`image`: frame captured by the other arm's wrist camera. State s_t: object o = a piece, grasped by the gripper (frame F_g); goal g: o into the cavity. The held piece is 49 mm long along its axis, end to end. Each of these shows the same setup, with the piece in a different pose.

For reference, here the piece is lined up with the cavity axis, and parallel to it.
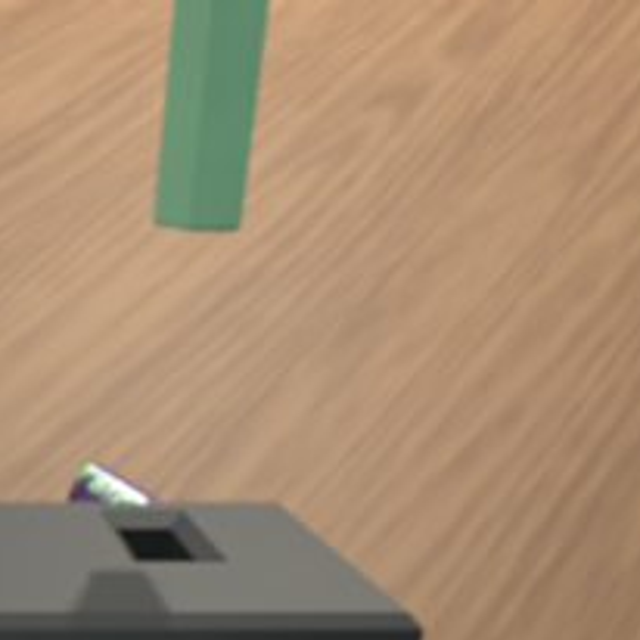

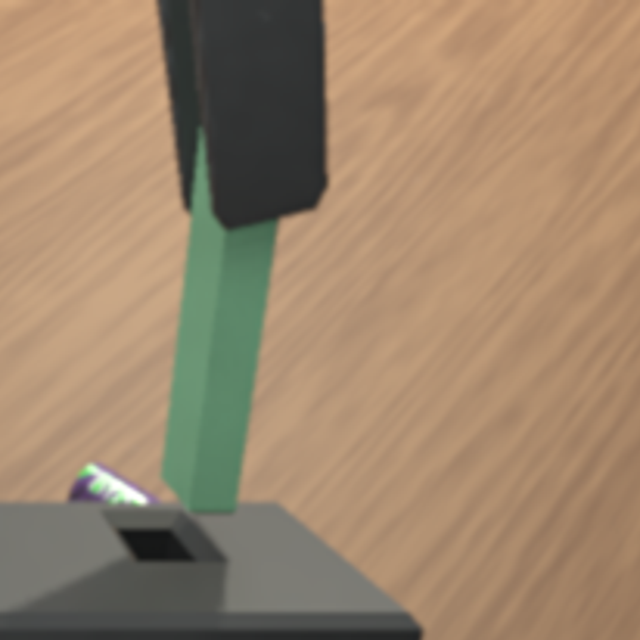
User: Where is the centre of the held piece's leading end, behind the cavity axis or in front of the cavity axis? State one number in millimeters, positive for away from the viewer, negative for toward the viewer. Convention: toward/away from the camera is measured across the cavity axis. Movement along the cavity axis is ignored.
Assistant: 2.1
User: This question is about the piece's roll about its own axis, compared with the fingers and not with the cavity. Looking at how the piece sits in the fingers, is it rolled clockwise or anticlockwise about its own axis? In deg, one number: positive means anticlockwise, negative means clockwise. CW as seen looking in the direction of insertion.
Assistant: 4
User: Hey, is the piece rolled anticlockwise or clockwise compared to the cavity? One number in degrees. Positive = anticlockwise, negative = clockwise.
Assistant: -1

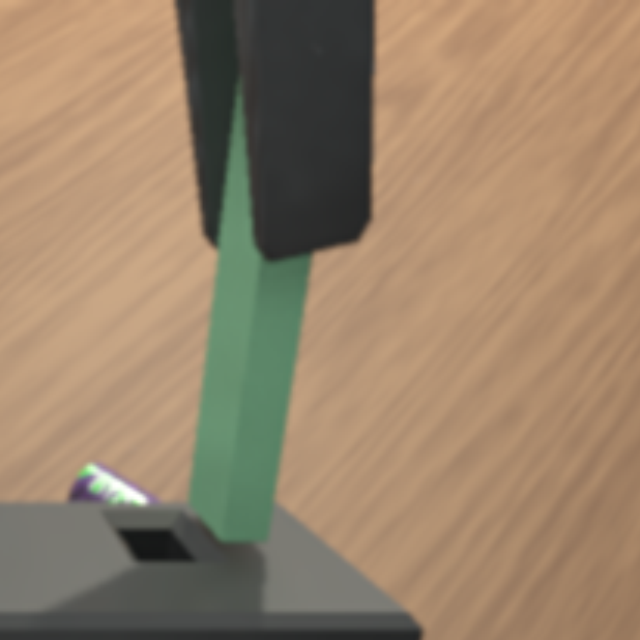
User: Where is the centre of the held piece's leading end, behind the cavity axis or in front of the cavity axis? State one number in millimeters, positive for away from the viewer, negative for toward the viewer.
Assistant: 1.9
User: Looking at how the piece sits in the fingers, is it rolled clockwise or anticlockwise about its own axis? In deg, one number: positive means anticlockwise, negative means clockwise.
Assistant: 0
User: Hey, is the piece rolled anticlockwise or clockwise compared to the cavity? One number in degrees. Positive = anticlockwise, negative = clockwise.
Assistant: 0

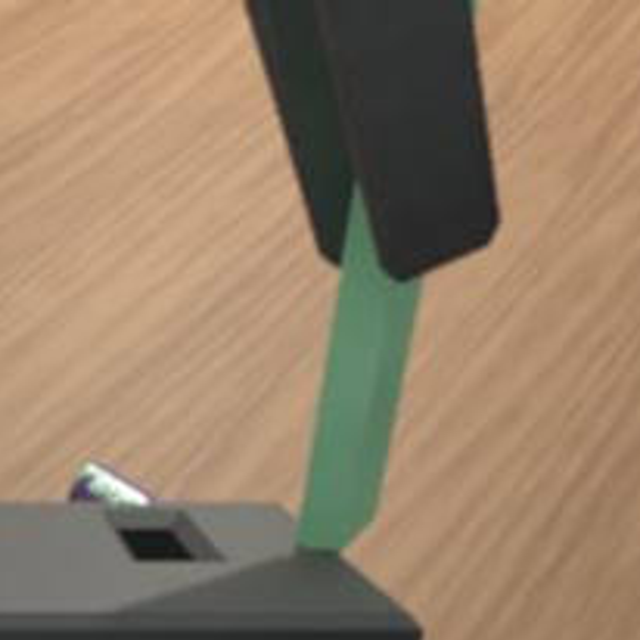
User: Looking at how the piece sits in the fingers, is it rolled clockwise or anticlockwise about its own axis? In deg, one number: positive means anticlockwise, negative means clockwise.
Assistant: -31
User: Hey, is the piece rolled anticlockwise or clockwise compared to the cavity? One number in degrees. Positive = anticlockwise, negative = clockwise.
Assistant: -33
